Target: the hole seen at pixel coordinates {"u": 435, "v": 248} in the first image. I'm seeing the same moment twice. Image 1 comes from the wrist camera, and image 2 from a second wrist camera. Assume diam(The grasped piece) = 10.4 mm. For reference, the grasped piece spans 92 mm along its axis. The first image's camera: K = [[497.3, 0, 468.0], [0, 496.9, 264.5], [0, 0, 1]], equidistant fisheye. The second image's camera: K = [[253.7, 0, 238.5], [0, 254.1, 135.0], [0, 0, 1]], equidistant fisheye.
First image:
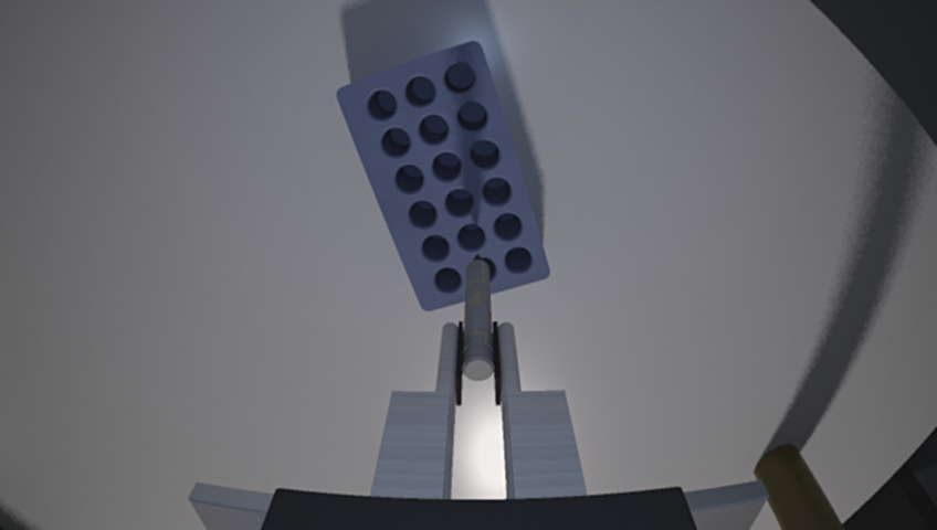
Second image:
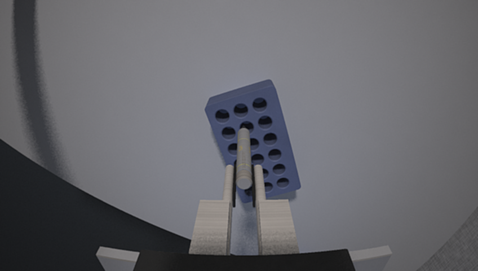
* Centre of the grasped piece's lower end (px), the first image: (477, 254)
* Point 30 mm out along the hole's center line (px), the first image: (430, 274)
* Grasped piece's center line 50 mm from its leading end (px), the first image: (477, 306)
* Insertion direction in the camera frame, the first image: [0.01, -0.42, 0.91]
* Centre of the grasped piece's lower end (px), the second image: (243, 125)
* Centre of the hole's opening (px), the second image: (265, 123)
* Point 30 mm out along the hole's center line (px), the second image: (268, 136)
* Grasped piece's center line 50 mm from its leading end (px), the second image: (243, 151)
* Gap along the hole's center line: 8.0 mm
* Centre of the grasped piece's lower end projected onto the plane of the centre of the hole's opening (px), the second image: (243, 122)
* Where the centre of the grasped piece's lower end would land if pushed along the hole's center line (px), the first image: (477, 248)
